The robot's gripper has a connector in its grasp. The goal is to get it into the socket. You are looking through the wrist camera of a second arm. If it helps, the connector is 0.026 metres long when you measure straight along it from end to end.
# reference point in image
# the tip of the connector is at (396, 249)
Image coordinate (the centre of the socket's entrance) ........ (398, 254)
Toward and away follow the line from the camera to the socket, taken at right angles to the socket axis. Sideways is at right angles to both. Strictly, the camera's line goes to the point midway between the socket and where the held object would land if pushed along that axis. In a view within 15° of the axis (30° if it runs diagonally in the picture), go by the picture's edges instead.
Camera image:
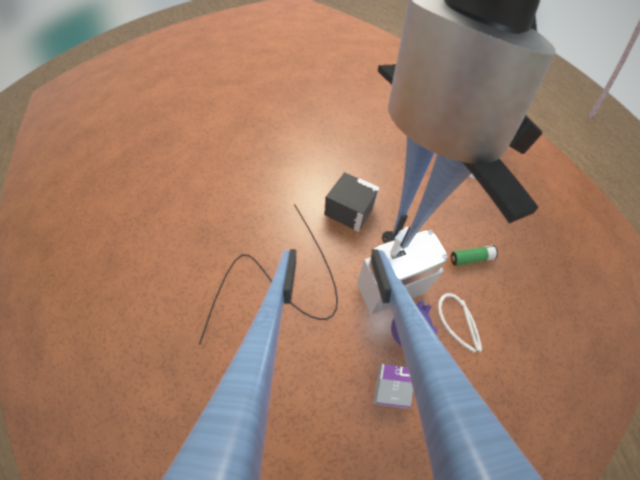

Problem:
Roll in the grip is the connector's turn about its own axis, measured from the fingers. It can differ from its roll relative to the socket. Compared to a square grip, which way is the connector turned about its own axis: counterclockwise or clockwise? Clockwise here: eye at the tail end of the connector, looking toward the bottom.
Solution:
counterclockwise

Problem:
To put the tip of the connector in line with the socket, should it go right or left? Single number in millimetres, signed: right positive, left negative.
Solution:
3.4

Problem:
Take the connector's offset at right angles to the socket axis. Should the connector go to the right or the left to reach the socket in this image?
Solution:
The right

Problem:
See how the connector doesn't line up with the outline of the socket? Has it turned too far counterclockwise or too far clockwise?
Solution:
counterclockwise

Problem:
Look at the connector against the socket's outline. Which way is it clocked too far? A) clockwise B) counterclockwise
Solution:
B

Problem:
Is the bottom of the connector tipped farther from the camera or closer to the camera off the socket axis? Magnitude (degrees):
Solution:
0.0°

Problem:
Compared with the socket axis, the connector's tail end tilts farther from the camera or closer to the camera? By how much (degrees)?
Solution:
0.0°
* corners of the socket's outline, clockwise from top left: (389, 254), (404, 249), (407, 254), (392, 259)
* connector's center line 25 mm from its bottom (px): (403, 234)
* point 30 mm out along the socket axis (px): (407, 236)
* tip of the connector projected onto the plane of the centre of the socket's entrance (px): (395, 252)
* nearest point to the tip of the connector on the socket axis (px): (400, 251)
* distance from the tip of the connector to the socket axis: 3.4 mm
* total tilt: 0.0°
